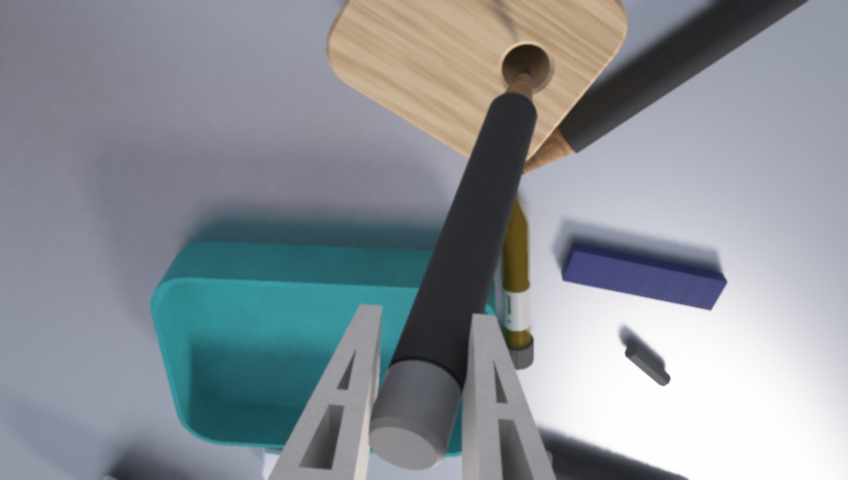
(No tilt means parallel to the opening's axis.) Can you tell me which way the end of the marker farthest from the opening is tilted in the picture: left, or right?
Left
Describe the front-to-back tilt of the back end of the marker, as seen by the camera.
Leaning away from the camera
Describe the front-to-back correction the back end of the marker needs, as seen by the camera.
Leaning toward the camera
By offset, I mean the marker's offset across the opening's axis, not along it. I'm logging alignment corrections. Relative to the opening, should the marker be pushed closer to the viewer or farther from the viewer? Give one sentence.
It should be pushed farther from the viewer.
